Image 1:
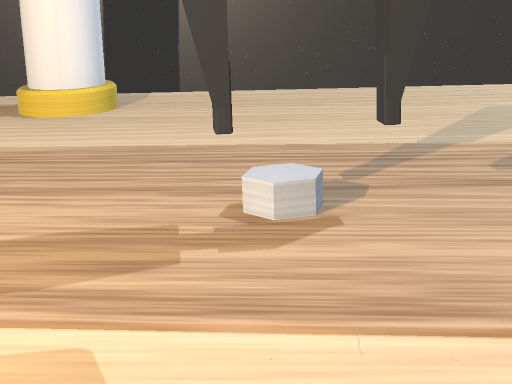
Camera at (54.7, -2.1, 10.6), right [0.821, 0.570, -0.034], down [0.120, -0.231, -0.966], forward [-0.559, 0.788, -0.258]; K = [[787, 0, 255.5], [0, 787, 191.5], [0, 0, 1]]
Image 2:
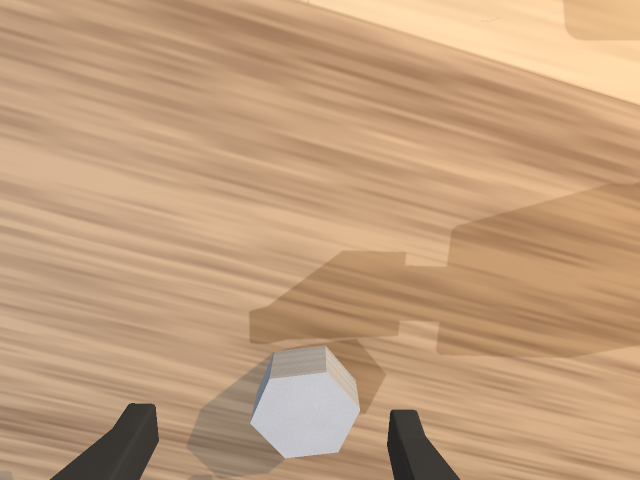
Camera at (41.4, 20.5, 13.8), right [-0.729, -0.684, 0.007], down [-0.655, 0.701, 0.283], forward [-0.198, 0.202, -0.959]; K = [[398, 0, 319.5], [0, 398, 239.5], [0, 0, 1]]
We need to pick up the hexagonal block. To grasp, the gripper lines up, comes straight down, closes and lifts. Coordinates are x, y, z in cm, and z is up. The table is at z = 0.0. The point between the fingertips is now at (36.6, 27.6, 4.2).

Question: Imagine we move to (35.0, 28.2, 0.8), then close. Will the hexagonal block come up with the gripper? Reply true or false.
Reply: true

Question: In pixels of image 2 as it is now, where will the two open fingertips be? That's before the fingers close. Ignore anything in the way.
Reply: (216, 391) and (390, 395)

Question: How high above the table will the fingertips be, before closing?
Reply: 0.8 cm

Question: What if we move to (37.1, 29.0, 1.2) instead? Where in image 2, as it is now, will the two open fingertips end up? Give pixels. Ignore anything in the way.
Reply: (154, 380) and (336, 385)

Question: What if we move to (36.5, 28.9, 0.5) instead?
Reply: (176, 376) and (349, 380)

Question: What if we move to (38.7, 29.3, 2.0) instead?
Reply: (100, 372) and (297, 377)

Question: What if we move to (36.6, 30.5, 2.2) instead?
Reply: (130, 430) and (319, 434)

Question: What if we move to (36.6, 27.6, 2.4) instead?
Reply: (178, 383) and (379, 388)
